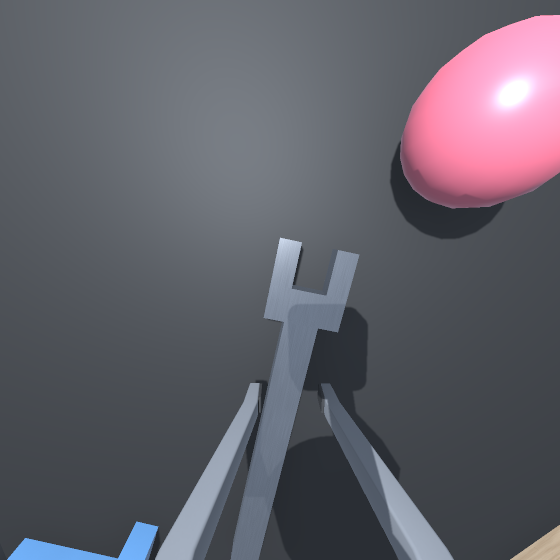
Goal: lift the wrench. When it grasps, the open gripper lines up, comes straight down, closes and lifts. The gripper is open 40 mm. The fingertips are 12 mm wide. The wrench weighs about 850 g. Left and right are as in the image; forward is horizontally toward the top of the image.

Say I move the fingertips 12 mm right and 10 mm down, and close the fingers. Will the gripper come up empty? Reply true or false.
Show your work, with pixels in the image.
Open fingertips: (278, 380) and (330, 380)
Their height above the table: 5 mm
Way in: a finger hits the wrench at (278, 381).
Answer: true

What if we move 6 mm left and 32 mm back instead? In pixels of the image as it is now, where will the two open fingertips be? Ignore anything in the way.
(254, 428) and (307, 428)

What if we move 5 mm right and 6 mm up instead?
(269, 396) and (326, 396)

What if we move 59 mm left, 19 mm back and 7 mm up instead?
(178, 422) and (235, 422)
